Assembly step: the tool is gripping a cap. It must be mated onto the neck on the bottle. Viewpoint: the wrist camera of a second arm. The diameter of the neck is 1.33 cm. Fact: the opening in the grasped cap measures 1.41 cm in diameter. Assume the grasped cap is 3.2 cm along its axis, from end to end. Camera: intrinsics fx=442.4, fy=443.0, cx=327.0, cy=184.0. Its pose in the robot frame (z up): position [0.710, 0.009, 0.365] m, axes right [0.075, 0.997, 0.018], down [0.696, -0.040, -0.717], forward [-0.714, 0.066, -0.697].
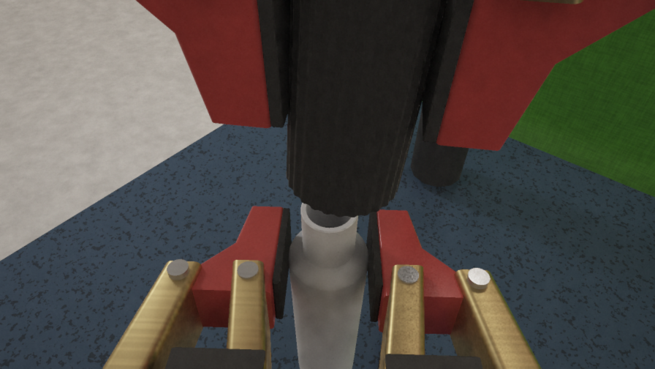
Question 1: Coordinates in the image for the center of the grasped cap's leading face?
(342, 175)
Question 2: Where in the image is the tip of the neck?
(329, 208)
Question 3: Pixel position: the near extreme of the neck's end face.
(328, 232)
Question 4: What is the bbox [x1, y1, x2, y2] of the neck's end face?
[300, 186, 358, 232]
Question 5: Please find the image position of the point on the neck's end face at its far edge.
(330, 186)
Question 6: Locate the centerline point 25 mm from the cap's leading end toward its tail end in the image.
(364, 23)
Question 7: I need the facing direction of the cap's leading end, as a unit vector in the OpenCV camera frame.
[-0.08, 0.72, 0.69]
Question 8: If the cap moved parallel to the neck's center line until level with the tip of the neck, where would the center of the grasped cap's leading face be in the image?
(337, 265)
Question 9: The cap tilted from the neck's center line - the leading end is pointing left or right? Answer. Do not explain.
Left
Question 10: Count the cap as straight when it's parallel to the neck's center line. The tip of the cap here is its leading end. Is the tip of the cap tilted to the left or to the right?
The tip is tilted to the left.
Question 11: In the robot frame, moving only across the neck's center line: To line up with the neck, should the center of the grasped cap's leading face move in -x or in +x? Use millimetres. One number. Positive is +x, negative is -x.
-15.1
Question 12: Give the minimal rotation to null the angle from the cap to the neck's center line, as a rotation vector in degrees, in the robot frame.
[4, 4, 0]
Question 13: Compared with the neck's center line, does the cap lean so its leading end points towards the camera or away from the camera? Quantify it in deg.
Towards, 4.4°
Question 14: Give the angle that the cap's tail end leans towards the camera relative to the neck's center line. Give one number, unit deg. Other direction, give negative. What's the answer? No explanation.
-4.4
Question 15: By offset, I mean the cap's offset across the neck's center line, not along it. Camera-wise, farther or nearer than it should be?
Nearer
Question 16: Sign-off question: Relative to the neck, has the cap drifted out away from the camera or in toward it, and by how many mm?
In toward the camera, 14.9 mm
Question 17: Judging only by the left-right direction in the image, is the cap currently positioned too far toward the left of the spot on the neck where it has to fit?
No
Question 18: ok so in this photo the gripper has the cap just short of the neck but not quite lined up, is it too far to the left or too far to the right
too far to the right
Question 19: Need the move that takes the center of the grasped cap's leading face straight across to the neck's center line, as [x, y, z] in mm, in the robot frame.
[-15.1, -0.5, 1.1]
